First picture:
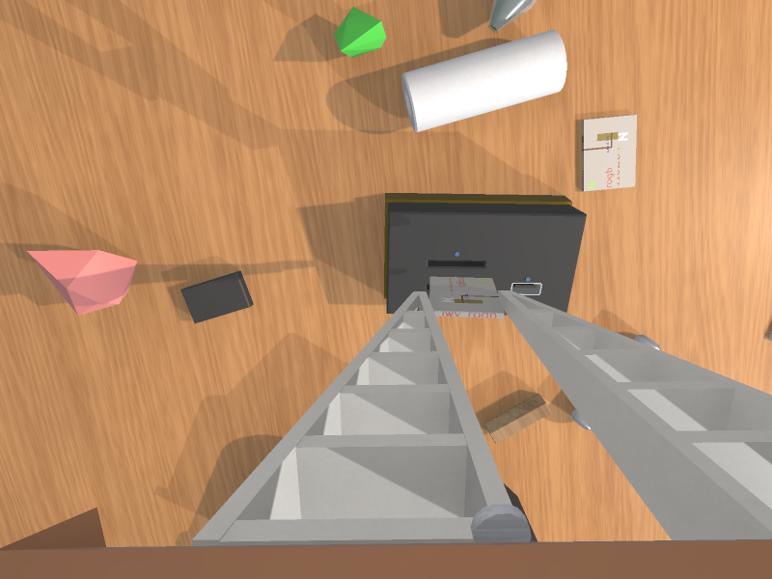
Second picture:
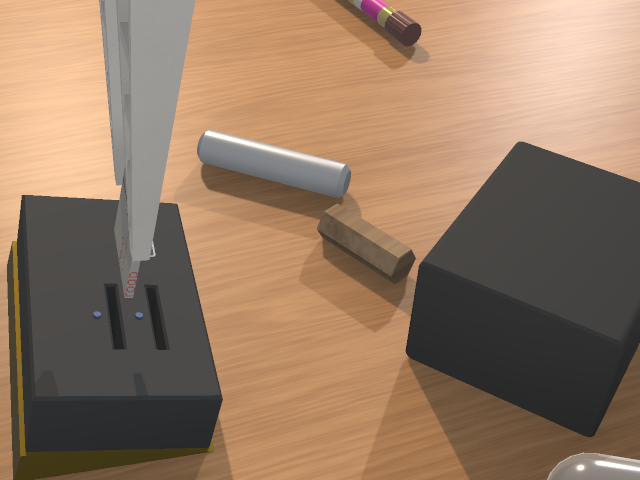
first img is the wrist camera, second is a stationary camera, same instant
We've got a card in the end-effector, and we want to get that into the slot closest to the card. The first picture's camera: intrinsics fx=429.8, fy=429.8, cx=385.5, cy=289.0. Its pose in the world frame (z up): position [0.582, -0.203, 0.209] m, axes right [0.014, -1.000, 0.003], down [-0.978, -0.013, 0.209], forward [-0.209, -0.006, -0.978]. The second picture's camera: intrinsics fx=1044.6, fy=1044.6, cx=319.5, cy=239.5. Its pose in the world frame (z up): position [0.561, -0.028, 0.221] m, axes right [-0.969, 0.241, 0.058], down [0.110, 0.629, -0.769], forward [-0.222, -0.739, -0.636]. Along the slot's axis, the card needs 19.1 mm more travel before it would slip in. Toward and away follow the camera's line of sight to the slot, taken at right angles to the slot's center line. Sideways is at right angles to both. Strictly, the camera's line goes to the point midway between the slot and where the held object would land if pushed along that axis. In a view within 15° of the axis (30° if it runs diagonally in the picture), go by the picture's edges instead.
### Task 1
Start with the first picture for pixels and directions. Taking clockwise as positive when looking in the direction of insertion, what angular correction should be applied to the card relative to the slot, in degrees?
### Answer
2°
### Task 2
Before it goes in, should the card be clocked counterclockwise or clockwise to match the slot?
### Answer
clockwise
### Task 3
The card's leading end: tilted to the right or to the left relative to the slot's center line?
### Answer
Right
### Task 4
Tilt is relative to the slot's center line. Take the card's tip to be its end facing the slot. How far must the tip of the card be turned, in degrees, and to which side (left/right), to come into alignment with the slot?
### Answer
5 degrees, left
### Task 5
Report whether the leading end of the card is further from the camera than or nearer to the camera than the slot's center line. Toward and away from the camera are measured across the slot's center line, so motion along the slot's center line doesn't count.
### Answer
Nearer
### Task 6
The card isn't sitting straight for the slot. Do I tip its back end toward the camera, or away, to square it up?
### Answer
Away
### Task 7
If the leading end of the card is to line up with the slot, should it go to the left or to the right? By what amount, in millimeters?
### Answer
Right, 1 mm
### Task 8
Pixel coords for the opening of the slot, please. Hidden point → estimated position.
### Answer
x=456, y=264
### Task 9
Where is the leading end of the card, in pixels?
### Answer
x=460, y=279
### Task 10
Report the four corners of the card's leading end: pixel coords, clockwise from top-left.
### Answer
x=430, y=276, x=492, y=277, x=491, y=283, x=430, y=281
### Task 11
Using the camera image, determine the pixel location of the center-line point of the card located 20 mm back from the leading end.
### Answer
x=464, y=299
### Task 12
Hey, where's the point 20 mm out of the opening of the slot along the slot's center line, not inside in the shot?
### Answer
x=463, y=282
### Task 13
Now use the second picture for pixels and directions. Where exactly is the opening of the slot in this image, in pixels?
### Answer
x=115, y=315
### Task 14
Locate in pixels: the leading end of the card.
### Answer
x=123, y=263
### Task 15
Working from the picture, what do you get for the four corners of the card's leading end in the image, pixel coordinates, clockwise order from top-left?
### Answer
x=113, y=230, x=121, y=230, x=132, y=298, x=124, y=298
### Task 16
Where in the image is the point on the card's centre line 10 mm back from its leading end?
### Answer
x=128, y=235
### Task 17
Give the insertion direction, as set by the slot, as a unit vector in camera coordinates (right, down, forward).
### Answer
[-0.25, 0.78, 0.58]
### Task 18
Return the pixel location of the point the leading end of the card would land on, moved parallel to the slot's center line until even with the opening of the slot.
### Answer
x=113, y=318
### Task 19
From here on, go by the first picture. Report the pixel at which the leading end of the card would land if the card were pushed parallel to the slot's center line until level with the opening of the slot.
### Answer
x=453, y=263
